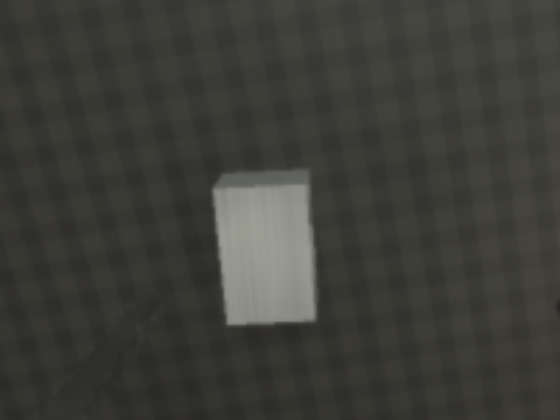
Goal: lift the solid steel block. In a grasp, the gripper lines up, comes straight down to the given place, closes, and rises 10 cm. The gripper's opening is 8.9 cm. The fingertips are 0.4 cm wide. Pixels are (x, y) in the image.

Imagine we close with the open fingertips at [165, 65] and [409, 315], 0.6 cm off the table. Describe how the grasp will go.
It slips out as the fingers close.
